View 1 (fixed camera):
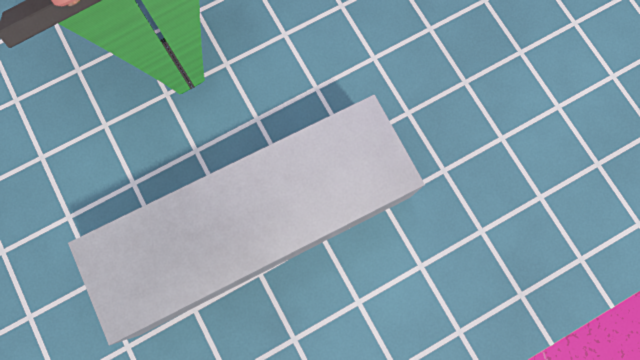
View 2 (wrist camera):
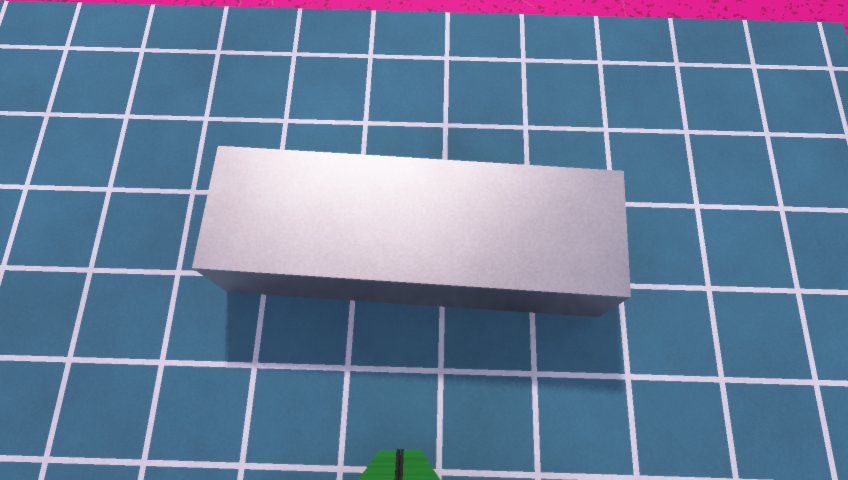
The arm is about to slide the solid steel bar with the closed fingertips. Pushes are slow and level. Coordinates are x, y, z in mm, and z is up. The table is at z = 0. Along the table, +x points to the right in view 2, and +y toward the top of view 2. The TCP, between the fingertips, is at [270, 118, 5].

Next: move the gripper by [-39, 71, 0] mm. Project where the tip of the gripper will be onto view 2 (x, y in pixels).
[284, 225]

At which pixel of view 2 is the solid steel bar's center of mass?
[415, 234]

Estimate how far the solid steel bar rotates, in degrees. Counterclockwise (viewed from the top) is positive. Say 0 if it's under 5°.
-20

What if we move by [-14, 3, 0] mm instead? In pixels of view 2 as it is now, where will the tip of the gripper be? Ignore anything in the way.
[352, 446]
